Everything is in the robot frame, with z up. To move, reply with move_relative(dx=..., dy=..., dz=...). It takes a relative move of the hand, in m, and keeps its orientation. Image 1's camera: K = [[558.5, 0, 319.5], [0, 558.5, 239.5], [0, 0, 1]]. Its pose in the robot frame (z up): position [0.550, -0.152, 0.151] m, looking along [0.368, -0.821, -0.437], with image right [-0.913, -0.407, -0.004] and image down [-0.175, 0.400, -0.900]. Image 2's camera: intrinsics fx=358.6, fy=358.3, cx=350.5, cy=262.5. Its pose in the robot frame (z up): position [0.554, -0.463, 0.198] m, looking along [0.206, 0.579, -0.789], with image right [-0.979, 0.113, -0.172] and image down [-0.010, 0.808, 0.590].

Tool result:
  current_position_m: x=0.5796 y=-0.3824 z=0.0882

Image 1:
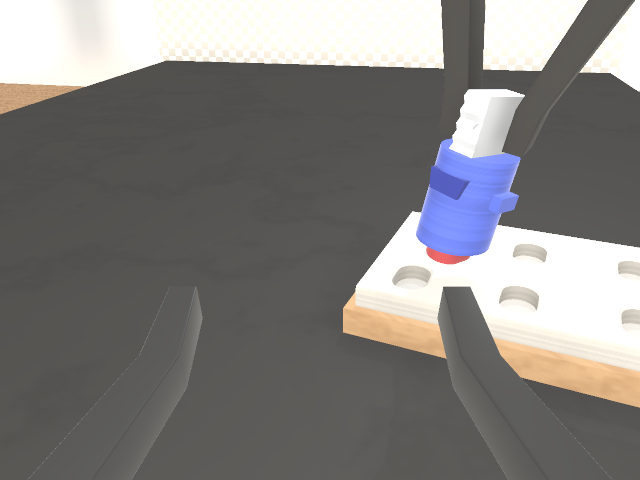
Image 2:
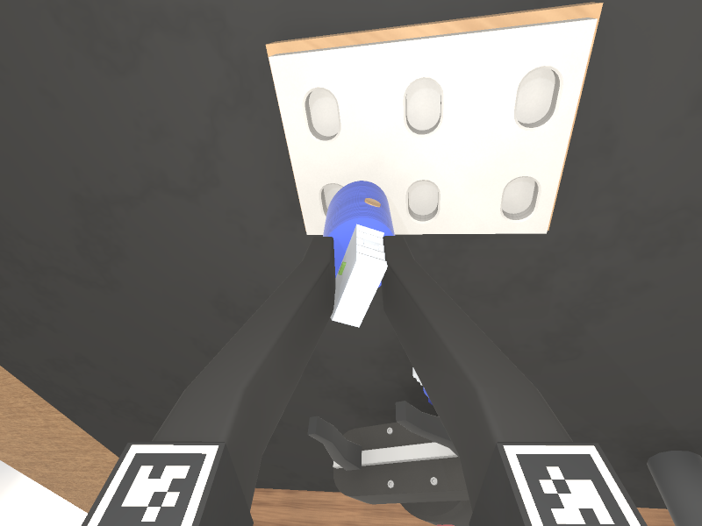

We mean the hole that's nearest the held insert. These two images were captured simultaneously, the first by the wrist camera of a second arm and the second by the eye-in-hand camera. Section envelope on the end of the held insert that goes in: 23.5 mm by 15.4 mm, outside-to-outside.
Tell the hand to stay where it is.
move_relative(dx=0.0000, dy=0.0000, dz=0.0000)
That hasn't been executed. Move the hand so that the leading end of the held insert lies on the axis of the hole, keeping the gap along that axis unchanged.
move_relative(dx=0.0148, dy=0.0031, dz=0.0000)
